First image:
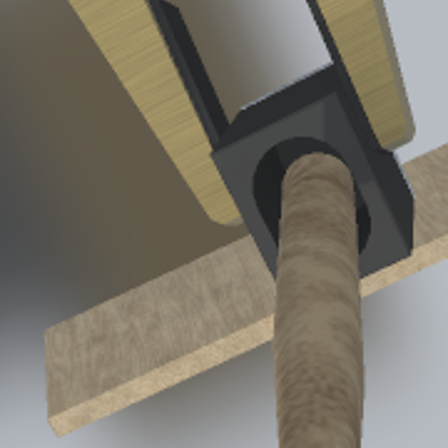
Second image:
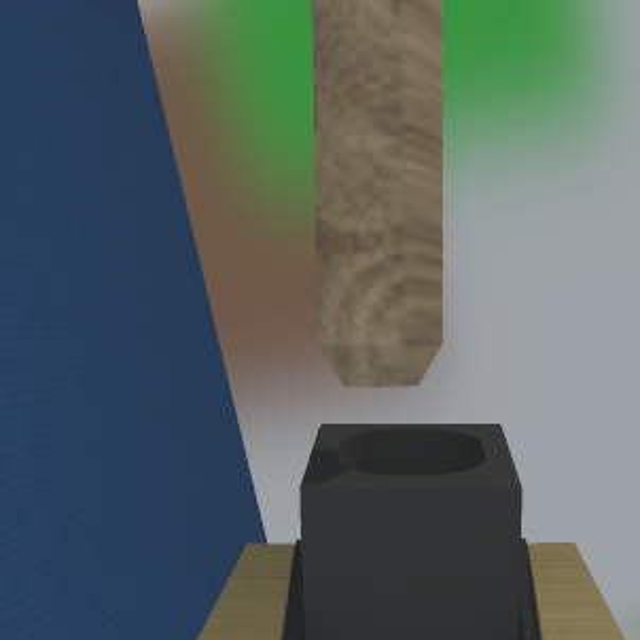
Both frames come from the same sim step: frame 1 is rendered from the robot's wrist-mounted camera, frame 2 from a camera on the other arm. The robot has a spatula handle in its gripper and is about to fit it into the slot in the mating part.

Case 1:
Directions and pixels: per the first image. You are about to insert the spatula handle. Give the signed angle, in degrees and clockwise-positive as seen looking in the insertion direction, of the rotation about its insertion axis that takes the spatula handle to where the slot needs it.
-22°

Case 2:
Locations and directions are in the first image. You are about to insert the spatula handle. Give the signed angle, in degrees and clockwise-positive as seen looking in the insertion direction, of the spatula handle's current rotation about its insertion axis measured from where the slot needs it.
+22°

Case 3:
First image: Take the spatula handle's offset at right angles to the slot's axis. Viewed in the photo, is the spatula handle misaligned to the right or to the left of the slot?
Right

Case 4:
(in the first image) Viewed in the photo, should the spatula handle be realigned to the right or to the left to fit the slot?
Left

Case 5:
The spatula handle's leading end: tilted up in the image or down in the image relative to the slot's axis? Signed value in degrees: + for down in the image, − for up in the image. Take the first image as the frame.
-8

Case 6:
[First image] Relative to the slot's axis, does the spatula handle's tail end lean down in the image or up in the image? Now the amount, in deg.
8° down

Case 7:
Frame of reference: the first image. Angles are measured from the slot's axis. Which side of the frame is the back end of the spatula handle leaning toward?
Right

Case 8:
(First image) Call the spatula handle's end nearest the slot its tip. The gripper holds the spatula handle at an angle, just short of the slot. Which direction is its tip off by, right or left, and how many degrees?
Left, 4 degrees

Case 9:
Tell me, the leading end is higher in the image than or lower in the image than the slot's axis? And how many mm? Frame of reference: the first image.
3.0 mm higher
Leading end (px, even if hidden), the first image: [319, 197]
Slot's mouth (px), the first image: [311, 206]
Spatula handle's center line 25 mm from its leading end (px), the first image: [319, 269]
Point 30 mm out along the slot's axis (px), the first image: [294, 262]
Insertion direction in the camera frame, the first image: [0.07, -0.44, 0.90]
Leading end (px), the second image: [381, 385]
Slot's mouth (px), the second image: [411, 450]
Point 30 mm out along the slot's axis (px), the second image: [409, 135]
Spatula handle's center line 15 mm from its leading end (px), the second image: [380, 227]
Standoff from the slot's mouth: 6.9 mm
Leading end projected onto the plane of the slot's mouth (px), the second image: [382, 454]
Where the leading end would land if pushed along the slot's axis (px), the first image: [323, 186]
